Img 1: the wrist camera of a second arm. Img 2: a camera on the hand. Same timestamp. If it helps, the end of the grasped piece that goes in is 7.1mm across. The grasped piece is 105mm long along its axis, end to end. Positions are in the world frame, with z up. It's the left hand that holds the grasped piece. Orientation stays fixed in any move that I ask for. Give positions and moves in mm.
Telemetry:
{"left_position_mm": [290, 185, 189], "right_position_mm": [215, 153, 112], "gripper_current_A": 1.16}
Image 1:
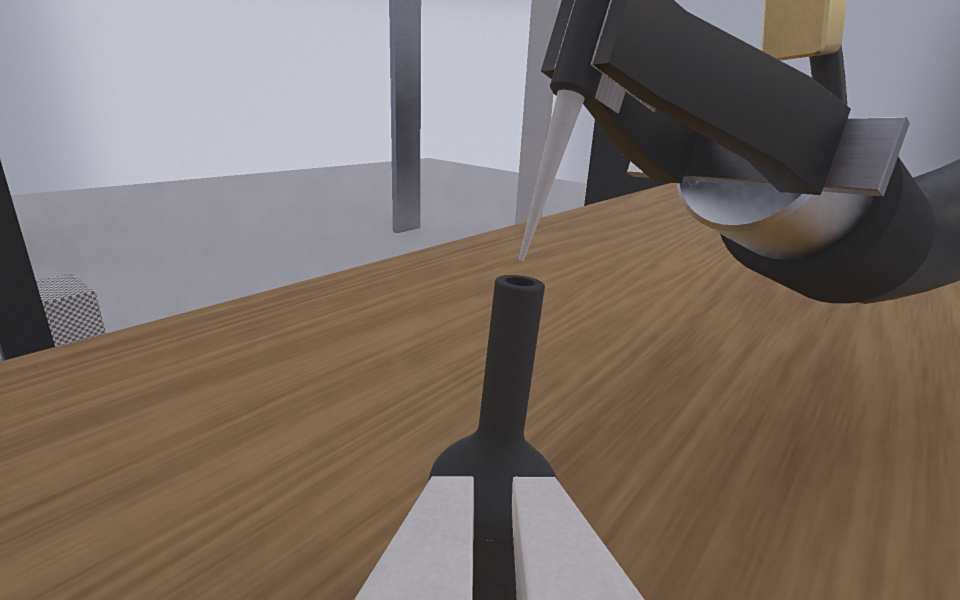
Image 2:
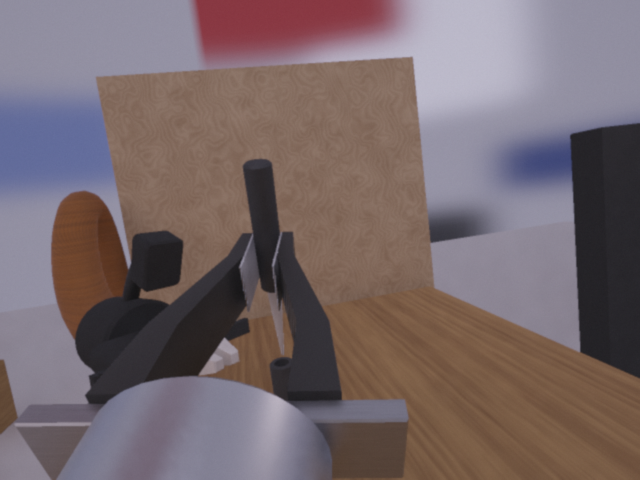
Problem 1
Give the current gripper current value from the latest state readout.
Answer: 1.16 A
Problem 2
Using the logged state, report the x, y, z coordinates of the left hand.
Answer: [290, 185, 189]
